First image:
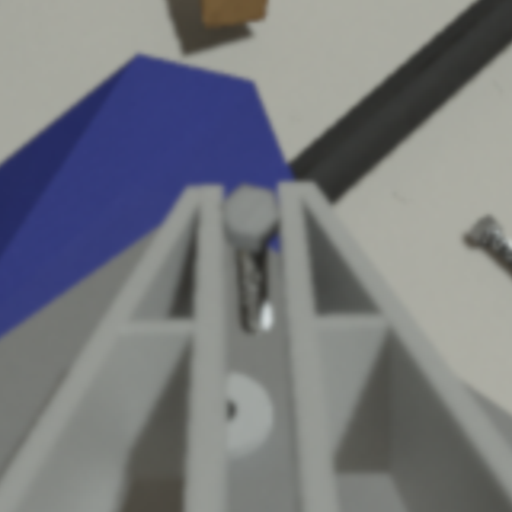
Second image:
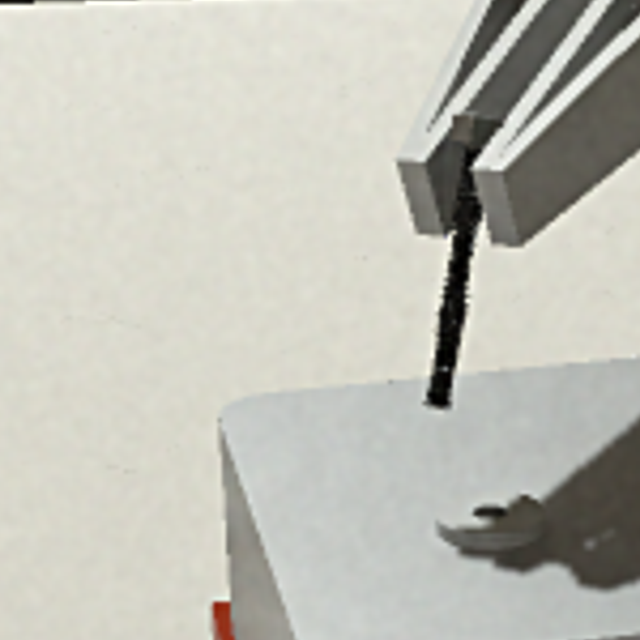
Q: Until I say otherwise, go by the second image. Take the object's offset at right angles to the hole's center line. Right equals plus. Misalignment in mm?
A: -4.5 mm
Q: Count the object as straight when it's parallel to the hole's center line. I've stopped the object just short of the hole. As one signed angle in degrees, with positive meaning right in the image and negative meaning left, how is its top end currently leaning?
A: 10.4°
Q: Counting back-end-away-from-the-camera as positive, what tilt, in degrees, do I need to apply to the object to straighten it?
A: -18.8 degrees
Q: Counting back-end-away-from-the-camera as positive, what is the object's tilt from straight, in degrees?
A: 18.8 degrees
